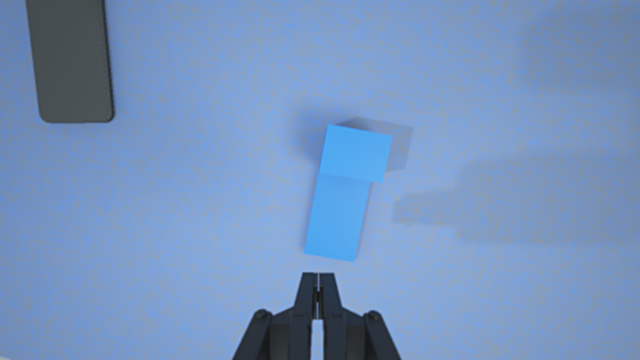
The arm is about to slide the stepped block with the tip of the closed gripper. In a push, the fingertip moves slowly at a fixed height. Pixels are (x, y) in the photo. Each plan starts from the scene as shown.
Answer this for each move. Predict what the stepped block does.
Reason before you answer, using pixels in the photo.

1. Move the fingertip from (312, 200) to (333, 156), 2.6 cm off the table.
Center of mass: (347, 170)
Looking along the push, its line passes 1.9 cm left of the center of mass.
Pushing on the left turns it clockwise.
Answer: It slides, and turns clockwise by about 5° (seen from above).

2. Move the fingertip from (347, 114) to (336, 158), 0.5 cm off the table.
Center of mass: (347, 170)
Looking along the push, its line passes 1.2 cm right of the center of mass.
Pushing on the right turns it counterclockwise.
Answer: It slides, and turns counterclockwise by about 10° (seen from above).

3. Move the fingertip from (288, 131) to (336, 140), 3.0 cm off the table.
Center of mass: (347, 170)
Looking along the push, its line passes 2.6 cm left of the center of mass.
Pushing on the left turns it clockwise.
Answer: It slides, and turns clockwise by about 20° (seen from above).
